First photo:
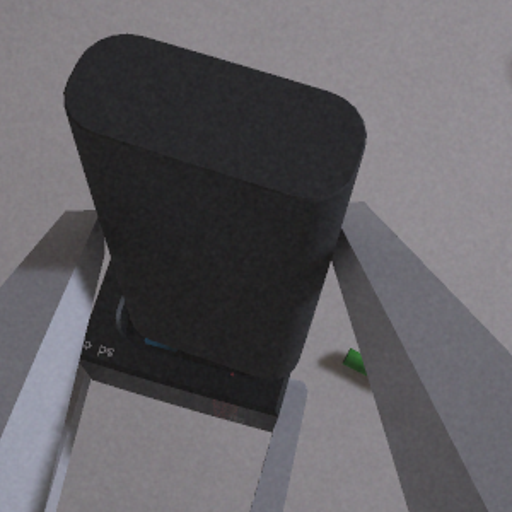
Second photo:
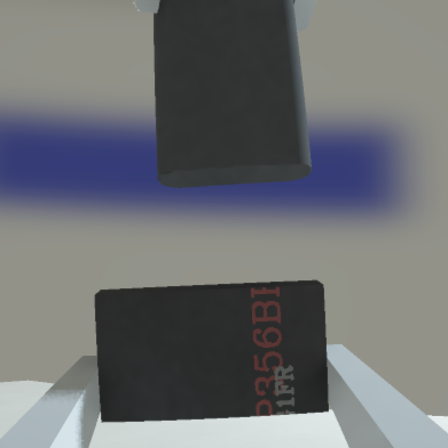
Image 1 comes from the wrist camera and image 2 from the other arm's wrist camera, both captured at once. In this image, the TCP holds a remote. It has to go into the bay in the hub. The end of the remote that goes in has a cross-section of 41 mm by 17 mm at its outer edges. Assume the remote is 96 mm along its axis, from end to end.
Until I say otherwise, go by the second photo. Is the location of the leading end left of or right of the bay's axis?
Right
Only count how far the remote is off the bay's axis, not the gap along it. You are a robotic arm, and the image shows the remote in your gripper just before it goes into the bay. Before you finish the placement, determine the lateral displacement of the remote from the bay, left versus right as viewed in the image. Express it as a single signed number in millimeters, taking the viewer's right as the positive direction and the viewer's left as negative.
+7.0 mm
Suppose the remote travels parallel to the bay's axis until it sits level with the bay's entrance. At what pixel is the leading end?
(240, 285)
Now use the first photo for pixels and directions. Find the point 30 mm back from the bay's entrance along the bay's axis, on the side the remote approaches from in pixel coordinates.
(196, 294)
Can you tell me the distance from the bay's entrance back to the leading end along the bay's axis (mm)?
29.3 mm
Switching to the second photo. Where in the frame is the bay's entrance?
(213, 287)
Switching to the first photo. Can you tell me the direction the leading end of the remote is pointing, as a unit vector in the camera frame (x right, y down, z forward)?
[-0.01, 0.49, 0.87]
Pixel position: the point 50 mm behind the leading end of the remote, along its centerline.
(215, 244)
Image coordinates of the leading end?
(217, 326)
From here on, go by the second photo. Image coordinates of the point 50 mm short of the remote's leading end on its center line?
(224, 17)
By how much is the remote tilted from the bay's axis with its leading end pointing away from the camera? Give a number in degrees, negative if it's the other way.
-2
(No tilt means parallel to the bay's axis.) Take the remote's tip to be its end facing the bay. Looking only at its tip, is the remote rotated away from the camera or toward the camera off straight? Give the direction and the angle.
Toward the camera, 2°
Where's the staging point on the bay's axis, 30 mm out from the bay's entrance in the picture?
(209, 179)
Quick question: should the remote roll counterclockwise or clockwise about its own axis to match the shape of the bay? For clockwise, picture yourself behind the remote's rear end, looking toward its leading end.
Counterclockwise
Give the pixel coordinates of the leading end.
(234, 176)
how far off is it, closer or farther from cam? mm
closer, 5.6 mm
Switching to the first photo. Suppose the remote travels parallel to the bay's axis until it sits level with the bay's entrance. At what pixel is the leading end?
(218, 353)
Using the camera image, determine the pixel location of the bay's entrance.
(199, 326)
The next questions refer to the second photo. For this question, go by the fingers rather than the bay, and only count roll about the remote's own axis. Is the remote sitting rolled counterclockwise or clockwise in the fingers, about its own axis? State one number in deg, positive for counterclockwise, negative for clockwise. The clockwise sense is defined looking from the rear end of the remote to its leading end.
-22
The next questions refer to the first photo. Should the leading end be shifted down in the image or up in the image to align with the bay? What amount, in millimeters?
Up, 7.5 mm
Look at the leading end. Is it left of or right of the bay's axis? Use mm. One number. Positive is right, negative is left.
5.0
